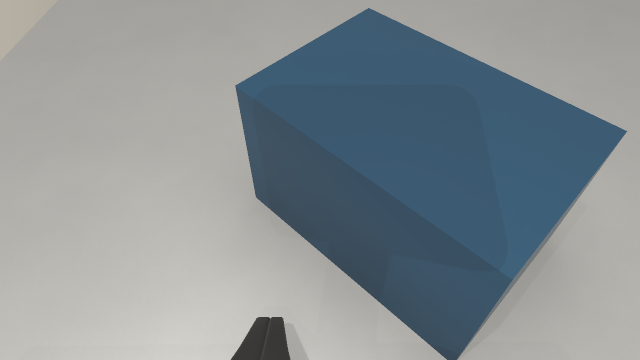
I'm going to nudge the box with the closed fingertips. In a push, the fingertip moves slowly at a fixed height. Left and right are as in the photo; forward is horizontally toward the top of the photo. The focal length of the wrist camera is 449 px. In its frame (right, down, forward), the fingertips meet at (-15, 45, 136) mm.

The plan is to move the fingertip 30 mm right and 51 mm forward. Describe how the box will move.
It slides, and turns clockwise by about 20° (seen from above).

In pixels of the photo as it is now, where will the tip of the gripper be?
(360, 193)

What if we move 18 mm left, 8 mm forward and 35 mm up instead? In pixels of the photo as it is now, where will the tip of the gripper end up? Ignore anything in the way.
(191, 244)

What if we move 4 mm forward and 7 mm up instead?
(269, 304)
